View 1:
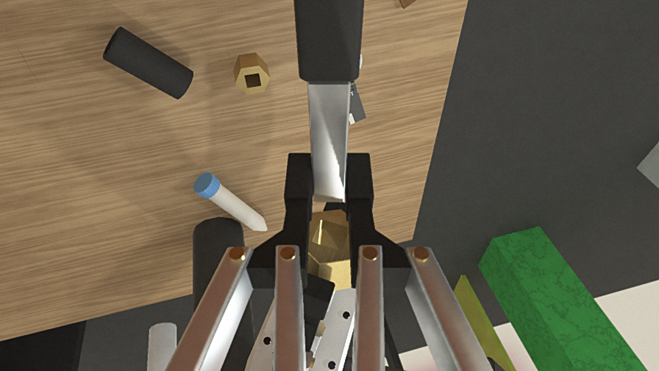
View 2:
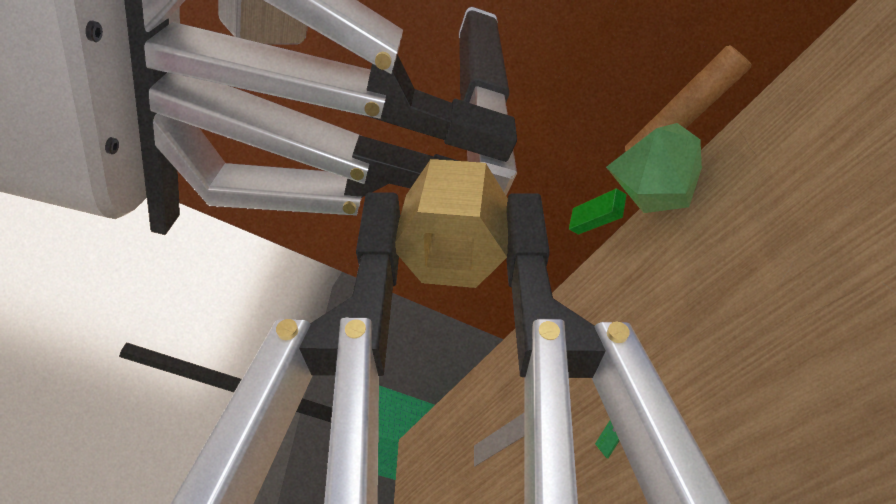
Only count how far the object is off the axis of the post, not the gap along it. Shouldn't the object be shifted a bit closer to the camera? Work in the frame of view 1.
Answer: No
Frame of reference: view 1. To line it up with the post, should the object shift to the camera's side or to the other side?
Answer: the other side
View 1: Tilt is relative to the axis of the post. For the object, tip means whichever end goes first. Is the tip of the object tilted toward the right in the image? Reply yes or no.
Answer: yes
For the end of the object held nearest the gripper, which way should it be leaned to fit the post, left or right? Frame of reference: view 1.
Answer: right
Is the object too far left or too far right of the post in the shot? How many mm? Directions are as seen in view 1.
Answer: Right, 1 mm
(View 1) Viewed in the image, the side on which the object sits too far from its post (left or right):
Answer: Right
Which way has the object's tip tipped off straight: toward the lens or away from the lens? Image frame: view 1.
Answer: Away from the lens, by 5°.
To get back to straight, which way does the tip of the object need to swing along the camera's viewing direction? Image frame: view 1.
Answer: Toward the camera
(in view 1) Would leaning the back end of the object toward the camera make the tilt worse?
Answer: Yes
